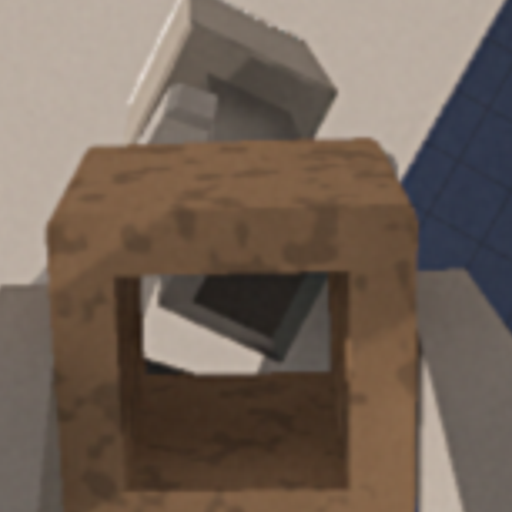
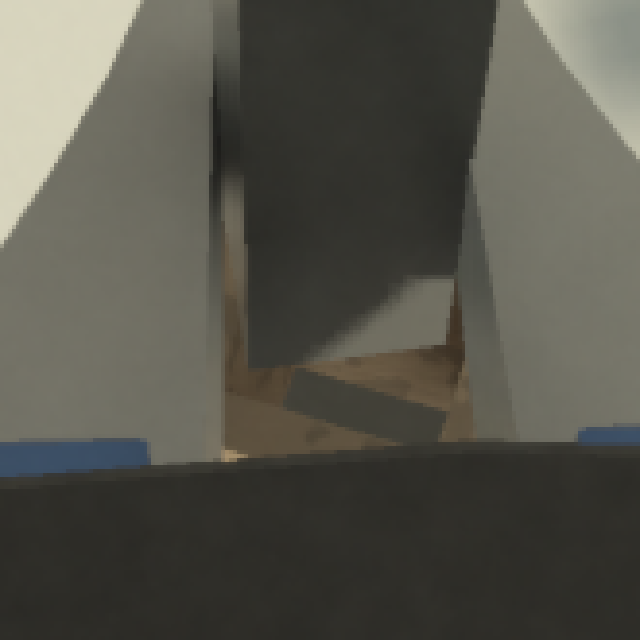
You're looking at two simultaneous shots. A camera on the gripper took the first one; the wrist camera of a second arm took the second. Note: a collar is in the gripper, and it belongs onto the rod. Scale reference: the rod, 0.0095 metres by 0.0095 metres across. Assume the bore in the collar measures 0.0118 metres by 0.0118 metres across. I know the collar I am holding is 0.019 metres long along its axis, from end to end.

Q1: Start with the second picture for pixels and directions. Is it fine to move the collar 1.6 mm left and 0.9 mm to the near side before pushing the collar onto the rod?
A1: Not yet. Swing the collar's tail end 2° left, pivoting on its leading end. Twist it 28° clockwise, as seen from its tail end. Then make that move, and guide it straight on.
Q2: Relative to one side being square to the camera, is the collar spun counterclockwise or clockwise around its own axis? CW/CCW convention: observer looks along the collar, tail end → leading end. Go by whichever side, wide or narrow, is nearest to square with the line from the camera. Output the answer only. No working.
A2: Counterclockwise
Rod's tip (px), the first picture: (252, 282)
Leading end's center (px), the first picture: (234, 284)
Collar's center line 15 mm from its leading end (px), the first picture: (234, 360)
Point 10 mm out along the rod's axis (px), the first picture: (259, 328)
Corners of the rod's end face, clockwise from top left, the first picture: (232, 224), (313, 262), (271, 339), (192, 302)
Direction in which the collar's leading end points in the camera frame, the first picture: [0.06, -0.28, 0.96]
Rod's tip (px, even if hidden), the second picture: (328, 290)
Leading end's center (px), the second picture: (356, 322)
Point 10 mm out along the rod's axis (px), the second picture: (324, 383)
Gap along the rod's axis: 4.6 mm
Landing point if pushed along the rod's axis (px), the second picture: (360, 278)
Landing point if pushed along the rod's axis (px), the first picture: (232, 265)
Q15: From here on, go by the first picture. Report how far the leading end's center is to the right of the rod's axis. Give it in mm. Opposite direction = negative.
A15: -1.1
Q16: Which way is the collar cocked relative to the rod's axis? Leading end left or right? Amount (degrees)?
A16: Right, 2°
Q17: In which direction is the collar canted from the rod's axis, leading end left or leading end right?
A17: Right
